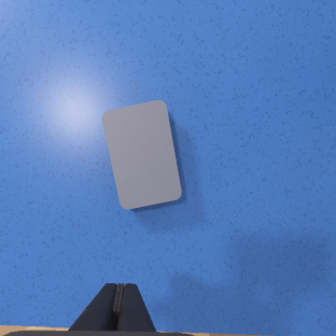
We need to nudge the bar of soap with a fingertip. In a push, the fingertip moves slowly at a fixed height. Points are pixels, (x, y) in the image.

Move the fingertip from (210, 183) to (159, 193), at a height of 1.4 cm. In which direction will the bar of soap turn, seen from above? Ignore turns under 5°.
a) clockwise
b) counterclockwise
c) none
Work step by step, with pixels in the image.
In the image, it goes mostly left.
The center of mass is at (142, 156).
The push's line passes below the center of mass.
Pushing left, below the center of mass, turns it clockwise.
Answer: a
